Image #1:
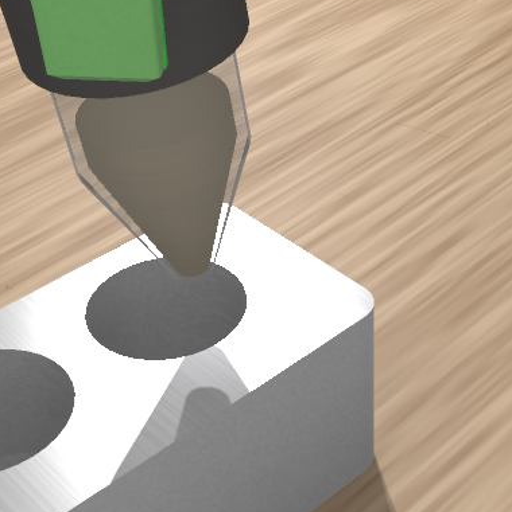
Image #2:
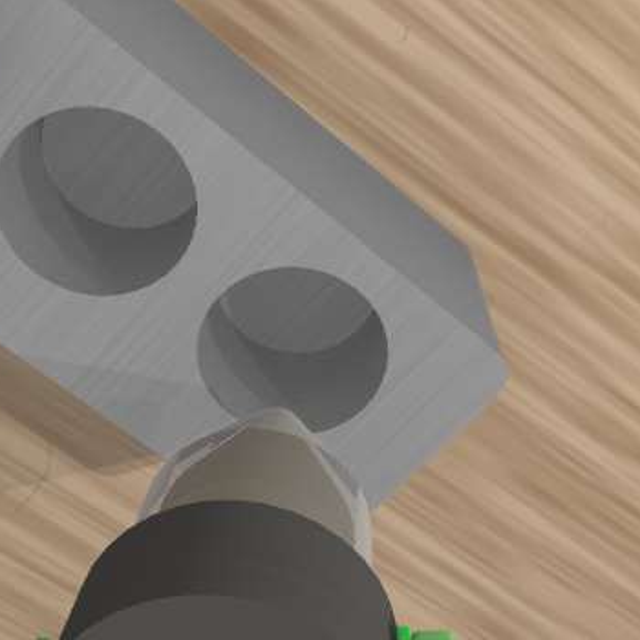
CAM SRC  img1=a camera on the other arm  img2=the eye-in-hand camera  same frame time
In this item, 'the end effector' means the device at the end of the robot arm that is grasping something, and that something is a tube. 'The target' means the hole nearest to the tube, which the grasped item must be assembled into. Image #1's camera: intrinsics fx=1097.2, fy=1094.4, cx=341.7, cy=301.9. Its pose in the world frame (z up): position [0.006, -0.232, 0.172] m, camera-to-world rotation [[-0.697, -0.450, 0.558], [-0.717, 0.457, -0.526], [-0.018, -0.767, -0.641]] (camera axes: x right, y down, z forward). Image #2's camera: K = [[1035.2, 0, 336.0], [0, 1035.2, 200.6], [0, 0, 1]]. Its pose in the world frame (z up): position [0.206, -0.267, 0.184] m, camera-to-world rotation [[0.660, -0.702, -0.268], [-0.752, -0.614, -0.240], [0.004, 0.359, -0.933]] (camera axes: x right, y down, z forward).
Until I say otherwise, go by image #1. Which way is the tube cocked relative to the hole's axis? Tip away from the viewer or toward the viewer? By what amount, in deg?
1° away
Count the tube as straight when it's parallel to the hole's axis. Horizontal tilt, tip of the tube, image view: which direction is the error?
Right
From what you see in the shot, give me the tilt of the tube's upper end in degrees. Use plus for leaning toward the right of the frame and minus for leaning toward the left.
-5°
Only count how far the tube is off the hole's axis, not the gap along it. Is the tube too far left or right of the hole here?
right
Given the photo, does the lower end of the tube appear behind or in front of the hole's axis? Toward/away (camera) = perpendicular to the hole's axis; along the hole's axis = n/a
In front
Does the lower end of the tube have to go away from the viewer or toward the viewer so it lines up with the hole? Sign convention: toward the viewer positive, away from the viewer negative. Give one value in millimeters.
-4
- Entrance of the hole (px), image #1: [166, 305]
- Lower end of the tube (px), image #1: [193, 269]
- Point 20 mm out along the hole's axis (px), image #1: [152, 217]
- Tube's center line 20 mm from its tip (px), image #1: [170, 177]
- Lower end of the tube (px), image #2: [276, 428]
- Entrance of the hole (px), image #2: [292, 354]
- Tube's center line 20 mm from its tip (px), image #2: [261, 504]
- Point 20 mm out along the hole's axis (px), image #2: [287, 426]
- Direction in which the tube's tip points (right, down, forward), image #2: [0.04, -0.28, 0.96]
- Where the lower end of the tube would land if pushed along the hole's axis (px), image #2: [279, 390]
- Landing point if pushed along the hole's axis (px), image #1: [199, 314]
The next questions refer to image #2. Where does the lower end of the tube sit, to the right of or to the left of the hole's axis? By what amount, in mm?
2 mm left
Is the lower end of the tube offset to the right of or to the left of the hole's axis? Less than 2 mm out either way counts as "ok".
ok
